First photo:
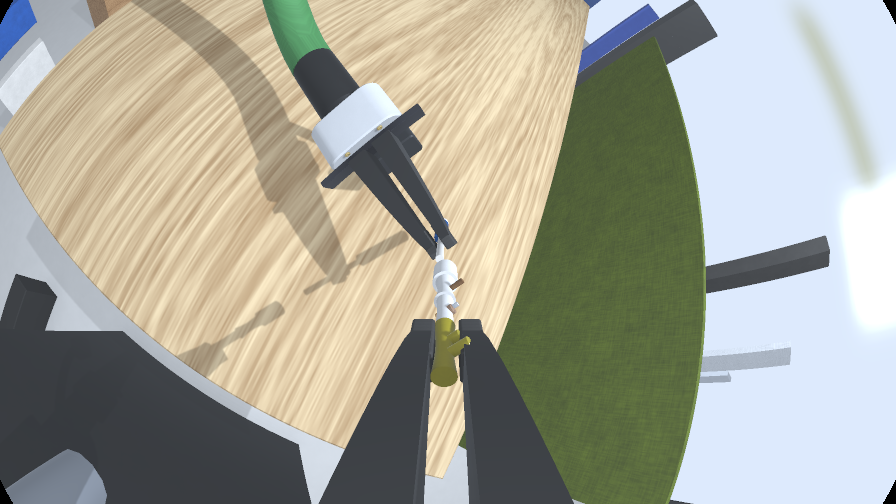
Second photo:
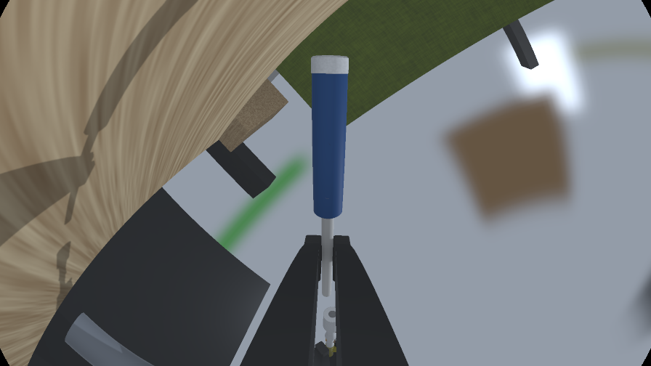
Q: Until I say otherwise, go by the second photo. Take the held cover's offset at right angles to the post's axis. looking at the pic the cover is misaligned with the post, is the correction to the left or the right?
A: to the left
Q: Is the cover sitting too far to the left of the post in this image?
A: No
